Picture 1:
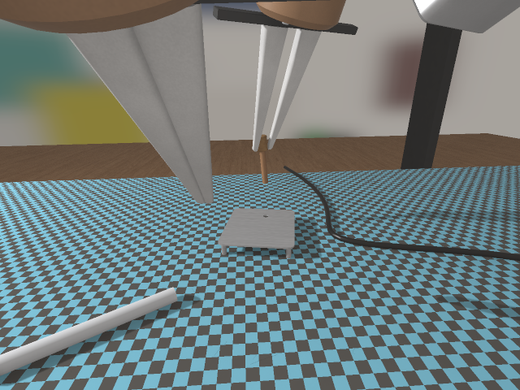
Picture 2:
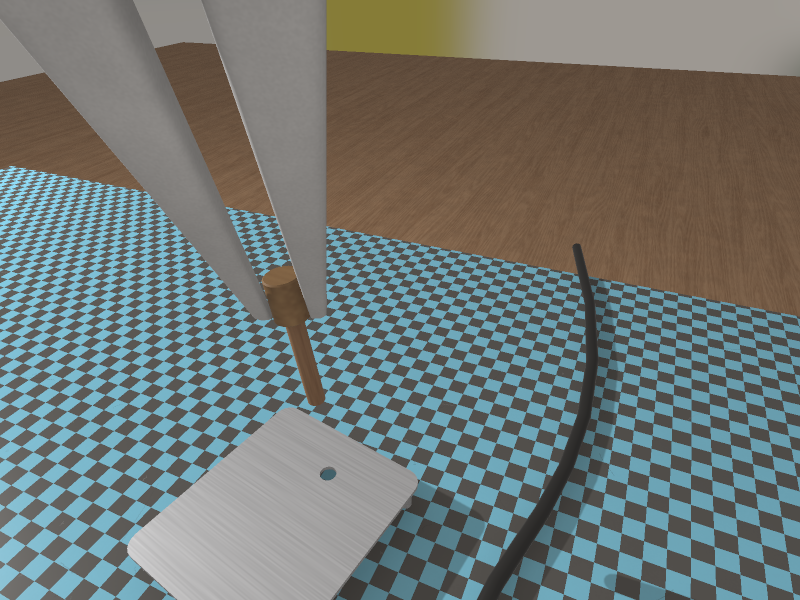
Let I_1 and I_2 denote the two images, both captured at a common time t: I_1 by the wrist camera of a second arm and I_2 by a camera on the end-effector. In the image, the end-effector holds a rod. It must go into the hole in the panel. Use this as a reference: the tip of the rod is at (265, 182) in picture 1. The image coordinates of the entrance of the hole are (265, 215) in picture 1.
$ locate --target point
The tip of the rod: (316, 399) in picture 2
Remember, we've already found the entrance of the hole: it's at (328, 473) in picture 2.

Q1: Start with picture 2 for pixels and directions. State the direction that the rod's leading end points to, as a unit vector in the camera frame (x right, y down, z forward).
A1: [0.12, 0.82, 0.56]

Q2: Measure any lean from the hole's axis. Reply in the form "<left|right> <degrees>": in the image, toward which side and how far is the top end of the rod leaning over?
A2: left 5

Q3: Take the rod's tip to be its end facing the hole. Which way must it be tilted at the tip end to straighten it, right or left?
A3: left

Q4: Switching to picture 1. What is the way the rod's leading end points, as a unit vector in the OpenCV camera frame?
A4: [0.10, 0.91, 0.40]

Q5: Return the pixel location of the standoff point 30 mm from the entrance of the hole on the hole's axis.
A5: (265, 192)

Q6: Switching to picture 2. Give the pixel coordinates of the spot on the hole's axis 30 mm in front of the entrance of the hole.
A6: (320, 421)

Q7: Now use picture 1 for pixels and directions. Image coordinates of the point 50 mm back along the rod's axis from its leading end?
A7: (261, 138)

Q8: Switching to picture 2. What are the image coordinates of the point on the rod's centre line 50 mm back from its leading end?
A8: (283, 283)

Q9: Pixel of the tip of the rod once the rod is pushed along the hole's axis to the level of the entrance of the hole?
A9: (328, 473)

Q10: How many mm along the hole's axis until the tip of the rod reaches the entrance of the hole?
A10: 41.4 mm

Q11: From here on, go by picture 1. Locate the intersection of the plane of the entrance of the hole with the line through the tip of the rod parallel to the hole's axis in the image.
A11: (265, 215)
